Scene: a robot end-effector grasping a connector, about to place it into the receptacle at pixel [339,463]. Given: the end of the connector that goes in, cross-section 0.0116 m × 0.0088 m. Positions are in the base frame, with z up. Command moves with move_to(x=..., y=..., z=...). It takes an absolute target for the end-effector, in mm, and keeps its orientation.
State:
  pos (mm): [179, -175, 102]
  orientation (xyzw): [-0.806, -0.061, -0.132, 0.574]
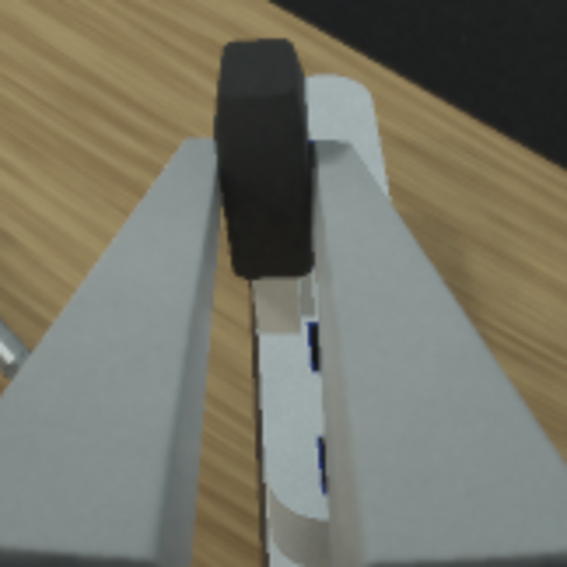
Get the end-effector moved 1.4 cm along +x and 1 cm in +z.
move_to(x=193, y=-175, z=112)
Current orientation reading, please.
[-0.806, -0.061, -0.132, 0.574]
